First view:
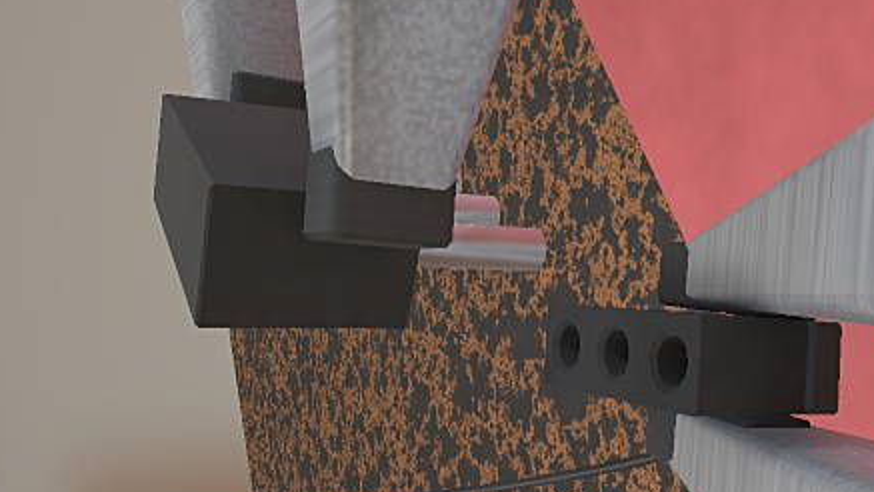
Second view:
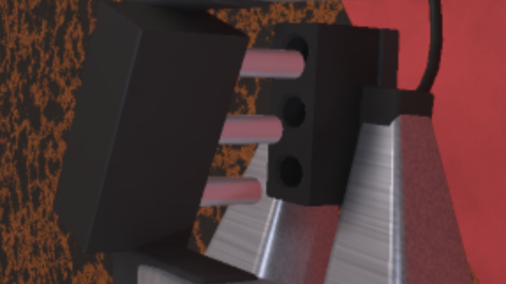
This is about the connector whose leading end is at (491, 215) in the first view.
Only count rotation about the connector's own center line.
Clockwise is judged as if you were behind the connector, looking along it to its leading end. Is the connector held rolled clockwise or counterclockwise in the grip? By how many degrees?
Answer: clockwise, 21 degrees
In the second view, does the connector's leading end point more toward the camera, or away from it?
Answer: away
